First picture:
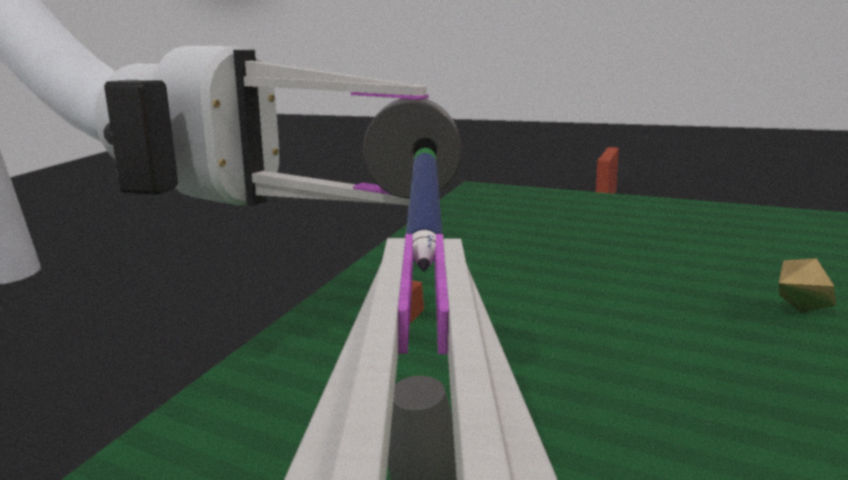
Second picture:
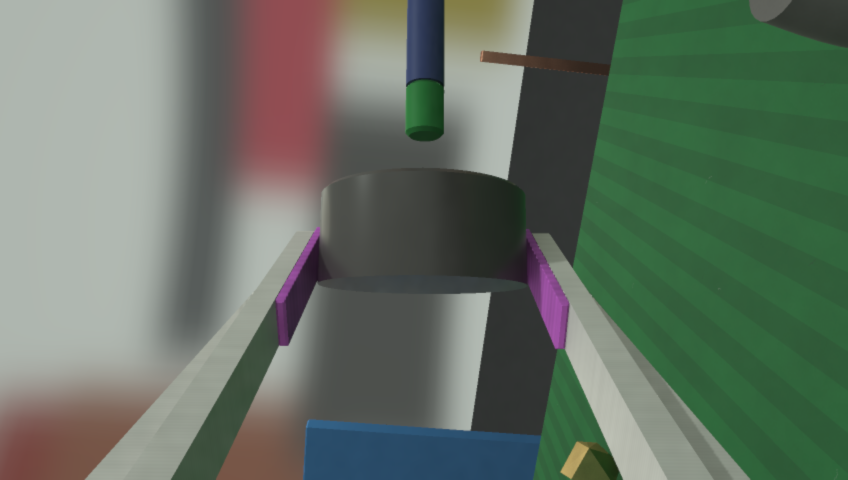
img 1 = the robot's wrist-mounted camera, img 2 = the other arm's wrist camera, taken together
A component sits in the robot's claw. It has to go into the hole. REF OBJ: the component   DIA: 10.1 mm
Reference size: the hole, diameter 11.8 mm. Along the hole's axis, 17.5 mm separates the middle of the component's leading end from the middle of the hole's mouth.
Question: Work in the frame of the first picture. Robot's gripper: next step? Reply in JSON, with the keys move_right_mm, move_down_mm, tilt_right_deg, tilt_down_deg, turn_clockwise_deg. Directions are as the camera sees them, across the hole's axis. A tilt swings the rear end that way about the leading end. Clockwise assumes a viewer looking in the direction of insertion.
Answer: {"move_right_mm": 0.0, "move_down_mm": 0.0, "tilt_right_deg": 0, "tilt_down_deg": 0, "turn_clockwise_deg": 0}
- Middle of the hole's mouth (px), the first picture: (425, 151)
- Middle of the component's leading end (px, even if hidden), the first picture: (425, 158)
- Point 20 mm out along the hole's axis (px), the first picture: (425, 159)
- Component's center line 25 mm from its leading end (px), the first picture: (425, 169)
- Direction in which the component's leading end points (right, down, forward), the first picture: [0.01, -0.31, 0.95]
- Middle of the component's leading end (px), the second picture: (424, 136)
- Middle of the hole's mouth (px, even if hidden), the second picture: (423, 202)
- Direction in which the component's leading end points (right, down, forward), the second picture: [-0.01, 0.98, -0.18]
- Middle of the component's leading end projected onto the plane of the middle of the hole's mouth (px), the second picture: (423, 202)
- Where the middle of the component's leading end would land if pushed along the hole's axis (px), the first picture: (425, 151)

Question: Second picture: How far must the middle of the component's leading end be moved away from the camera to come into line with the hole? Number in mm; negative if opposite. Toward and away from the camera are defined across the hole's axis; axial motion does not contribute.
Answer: 0
